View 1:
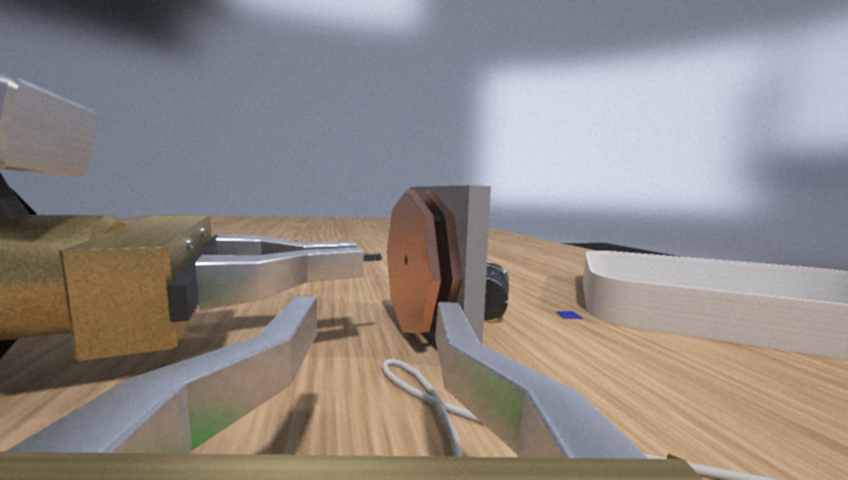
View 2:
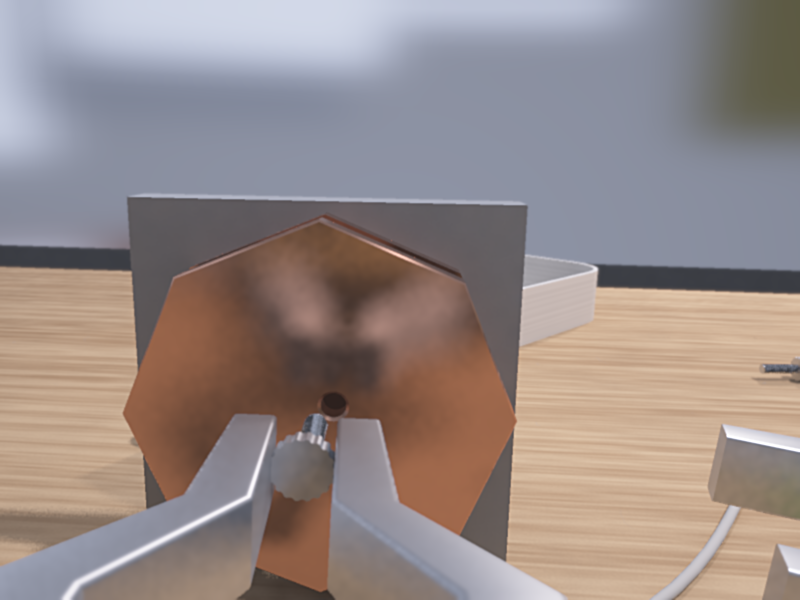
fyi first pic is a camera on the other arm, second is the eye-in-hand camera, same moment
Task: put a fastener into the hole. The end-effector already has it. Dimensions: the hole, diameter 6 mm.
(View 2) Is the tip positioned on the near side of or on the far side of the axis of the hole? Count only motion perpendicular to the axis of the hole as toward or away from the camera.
Near side
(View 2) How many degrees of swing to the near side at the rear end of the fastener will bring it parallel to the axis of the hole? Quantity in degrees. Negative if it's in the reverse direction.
0.0
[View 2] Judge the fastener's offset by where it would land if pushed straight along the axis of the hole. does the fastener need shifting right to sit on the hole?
yes
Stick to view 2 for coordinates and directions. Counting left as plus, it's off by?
3 mm
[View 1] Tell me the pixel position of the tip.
(380, 257)
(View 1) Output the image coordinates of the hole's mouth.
(405, 259)
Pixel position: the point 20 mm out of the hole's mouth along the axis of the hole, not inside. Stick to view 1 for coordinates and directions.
(373, 261)
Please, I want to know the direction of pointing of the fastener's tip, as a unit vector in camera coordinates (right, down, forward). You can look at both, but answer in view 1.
[0.94, -0.02, 0.34]
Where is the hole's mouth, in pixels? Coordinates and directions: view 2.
(333, 406)
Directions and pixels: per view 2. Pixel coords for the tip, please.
(315, 424)
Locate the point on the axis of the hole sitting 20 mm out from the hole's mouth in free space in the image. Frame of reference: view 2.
(324, 442)
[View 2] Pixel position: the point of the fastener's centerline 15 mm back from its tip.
(306, 456)
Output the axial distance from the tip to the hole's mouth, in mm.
15
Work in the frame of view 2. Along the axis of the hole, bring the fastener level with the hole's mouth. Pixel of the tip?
(323, 398)
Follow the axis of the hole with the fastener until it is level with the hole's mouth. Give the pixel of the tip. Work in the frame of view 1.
(404, 256)
